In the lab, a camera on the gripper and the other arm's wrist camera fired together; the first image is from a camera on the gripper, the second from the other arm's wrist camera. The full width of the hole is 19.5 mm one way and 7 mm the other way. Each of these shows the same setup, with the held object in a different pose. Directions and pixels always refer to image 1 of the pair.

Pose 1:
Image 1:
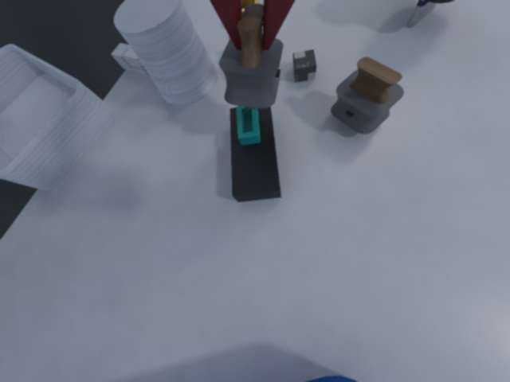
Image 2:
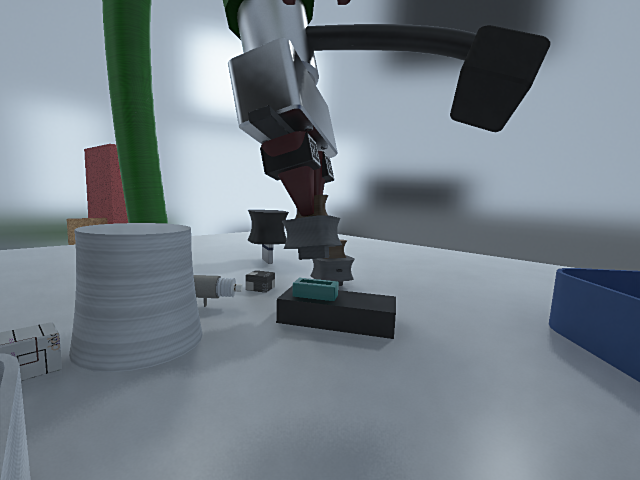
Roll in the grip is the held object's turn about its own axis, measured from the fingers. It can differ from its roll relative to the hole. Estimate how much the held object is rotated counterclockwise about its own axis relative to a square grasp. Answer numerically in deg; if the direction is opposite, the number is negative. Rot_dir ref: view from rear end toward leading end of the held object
-10
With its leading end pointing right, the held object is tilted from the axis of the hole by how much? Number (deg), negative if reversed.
-12
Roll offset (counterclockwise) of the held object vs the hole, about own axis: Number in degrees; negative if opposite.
-13
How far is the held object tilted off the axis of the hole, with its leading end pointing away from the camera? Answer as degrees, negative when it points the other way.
-7
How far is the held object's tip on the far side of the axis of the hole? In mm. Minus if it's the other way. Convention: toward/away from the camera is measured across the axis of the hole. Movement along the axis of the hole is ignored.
2
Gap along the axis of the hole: 13 mm

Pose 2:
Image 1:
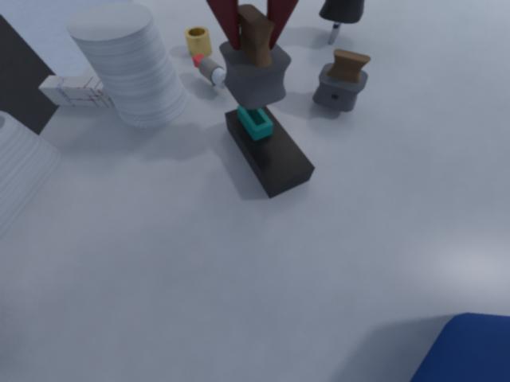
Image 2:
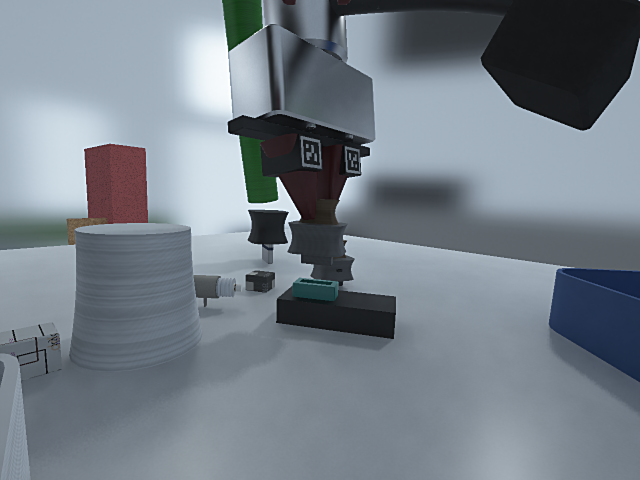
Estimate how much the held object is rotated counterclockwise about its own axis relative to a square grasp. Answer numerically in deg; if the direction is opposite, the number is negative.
27
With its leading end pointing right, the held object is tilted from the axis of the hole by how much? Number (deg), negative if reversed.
0
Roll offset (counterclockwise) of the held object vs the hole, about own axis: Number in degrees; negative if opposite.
0
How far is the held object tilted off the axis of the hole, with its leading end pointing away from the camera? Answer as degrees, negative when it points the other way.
0
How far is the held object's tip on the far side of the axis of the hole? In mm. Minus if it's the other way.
0
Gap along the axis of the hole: 12 mm
